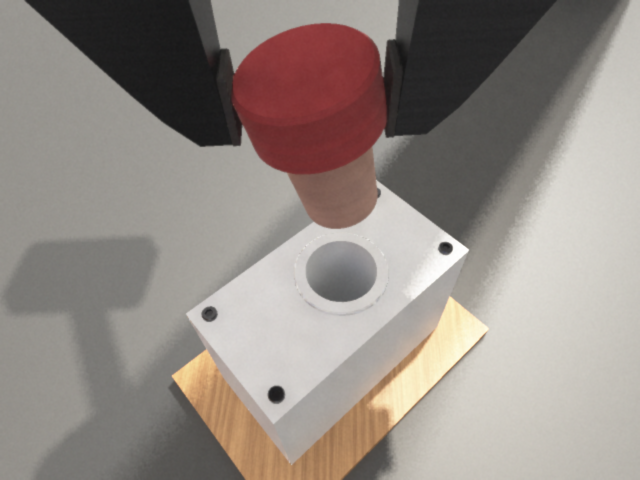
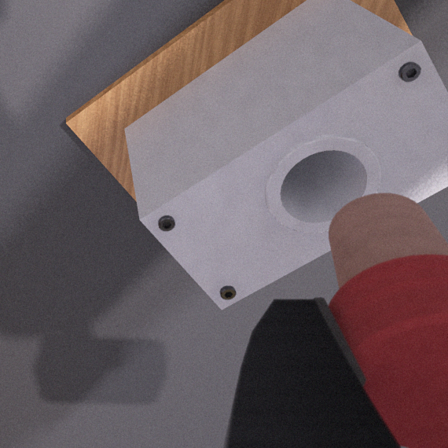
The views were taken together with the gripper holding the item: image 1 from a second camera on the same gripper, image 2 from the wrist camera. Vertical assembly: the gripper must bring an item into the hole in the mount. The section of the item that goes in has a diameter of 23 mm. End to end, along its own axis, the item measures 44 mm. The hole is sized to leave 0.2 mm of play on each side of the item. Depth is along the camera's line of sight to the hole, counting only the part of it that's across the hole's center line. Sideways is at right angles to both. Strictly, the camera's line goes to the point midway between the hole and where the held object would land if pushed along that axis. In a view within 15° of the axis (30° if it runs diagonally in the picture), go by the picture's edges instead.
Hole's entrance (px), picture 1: (341, 270)
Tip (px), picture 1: (341, 198)
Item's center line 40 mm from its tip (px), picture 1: (306, 83)
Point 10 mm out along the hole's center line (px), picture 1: (341, 253)
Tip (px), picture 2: (377, 231)
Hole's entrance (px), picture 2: (323, 187)
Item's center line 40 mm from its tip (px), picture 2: (438, 372)
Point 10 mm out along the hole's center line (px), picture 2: (337, 208)
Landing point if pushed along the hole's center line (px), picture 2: (328, 169)
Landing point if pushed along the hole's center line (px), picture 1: (340, 254)
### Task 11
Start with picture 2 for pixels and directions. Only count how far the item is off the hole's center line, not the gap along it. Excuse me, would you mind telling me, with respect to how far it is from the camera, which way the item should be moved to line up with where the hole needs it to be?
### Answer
Farther from the camera
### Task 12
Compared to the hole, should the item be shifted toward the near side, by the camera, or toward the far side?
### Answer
Toward the far side, 4.4 mm.
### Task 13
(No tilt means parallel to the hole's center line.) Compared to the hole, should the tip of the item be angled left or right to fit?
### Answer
Left.
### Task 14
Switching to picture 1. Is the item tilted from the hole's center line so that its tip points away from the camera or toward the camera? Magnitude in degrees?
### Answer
Away, 1.4°
